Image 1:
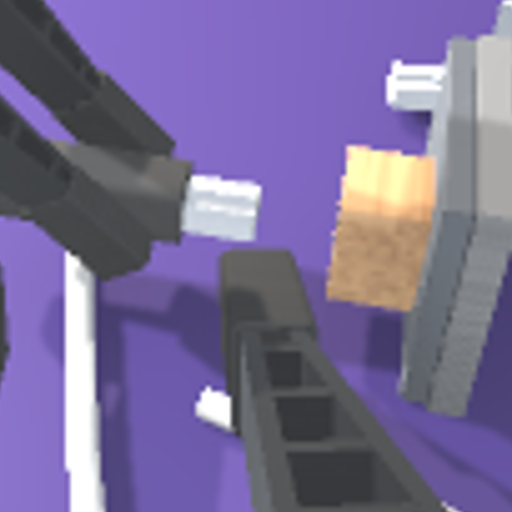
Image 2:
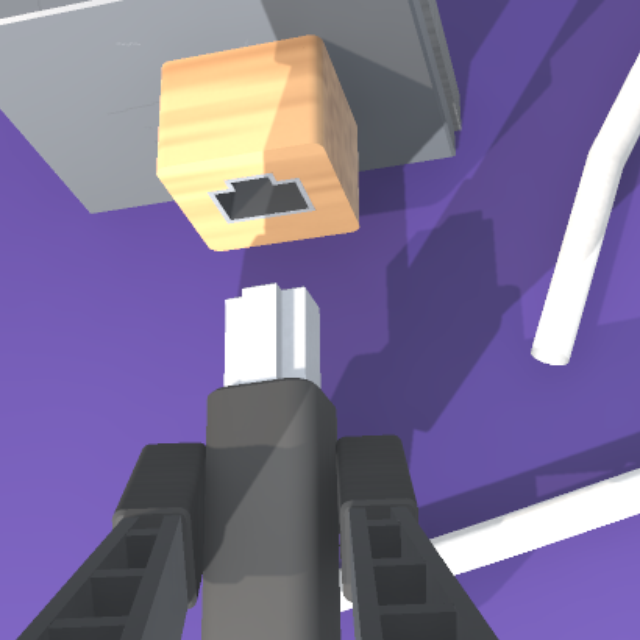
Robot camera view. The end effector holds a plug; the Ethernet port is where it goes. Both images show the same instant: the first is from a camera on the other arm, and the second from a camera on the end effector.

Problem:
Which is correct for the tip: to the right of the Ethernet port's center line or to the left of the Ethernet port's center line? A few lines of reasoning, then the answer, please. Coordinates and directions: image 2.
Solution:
Tip at (273, 302), Ethernet port at (262, 201)
Gap along the axis ≈ 16.8 mm
Pushed straight in, it lands at (273, 199)
Its miss has a component of 11.7 px to the right
Scale that way ≈ 6.87 px/mm
Offset = 11.7 / 6.87 = 1.7 mm
Final answer: right
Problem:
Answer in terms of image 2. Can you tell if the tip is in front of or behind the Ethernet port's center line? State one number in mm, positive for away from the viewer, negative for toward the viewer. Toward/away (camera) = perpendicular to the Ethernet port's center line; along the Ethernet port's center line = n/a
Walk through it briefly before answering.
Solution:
Image 2: tip at (273, 302), Ethernet port at (262, 201)
Image 1: tip at (257, 214), Ethernet port at (337, 221)
Let g be the gap along the axis, d the offset away from image 2's camera, and s the offset to the right in image 2
s ≈ 1.7 mm
In image 2 it looks 13.9 mm out along the axis: 0.84 g + 0.54 d = 13.9
In image 1 it looks 16.7 mm out along the axis: 1.0 g + 0.01 d - 0.01 s = 16.7
Solving: g = 16.7 mm, d = -0.3 mm
Final answer: -0.3
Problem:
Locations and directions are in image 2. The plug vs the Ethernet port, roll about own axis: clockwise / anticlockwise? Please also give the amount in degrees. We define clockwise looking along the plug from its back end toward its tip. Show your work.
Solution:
Across its tip, its midline runs from (234, 308) to (312, 296)
Matched to the Ethernet port, that would run from (234, 307) to (312, 296)
So it's rolled about 2° anticlockwise
Final answer: anticlockwise, 2 degrees
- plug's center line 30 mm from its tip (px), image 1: (117, 192)
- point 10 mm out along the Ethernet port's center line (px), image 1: (290, 214)
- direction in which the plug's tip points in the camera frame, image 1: [0.98, 0.16, -0.08]
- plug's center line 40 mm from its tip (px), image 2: (272, 580)
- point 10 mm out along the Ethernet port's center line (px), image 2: (261, 261)
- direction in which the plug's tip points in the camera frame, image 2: [-0.02, -0.94, 0.35]
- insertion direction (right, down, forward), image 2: [-0.01, -0.94, 0.35]
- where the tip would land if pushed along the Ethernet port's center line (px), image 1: (337, 226)
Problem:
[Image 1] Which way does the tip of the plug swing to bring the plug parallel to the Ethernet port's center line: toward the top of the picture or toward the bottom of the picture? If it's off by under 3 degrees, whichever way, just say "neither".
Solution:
neither
